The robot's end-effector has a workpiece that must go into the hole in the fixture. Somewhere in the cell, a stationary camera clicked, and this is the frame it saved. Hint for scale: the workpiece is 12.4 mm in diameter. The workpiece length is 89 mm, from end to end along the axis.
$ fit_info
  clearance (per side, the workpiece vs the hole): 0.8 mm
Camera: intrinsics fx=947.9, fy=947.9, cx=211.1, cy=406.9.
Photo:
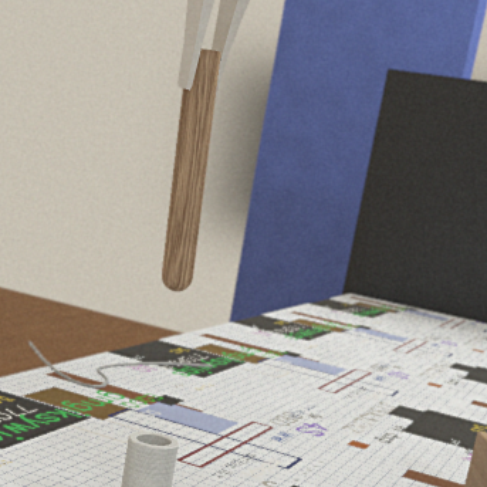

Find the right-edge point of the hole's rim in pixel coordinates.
[170, 442]
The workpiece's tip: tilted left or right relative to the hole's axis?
Right
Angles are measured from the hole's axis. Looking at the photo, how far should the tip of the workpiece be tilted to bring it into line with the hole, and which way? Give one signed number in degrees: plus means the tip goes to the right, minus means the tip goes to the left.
-2°
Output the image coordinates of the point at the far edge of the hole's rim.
[154, 434]
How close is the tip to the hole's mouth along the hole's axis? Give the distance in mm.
60.5 mm
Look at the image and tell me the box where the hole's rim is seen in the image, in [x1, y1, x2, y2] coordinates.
[136, 433, 170, 445]
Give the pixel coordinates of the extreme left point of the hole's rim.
[136, 436]
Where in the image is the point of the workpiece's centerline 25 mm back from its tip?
[183, 227]
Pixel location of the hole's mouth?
[153, 439]
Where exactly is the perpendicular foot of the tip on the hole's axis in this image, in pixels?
[176, 292]
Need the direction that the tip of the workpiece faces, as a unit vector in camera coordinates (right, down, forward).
[-0.13, 0.95, 0.29]
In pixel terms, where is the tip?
[175, 291]
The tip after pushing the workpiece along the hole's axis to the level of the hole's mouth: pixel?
[152, 436]
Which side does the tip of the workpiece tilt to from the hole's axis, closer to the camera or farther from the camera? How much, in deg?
2° farther
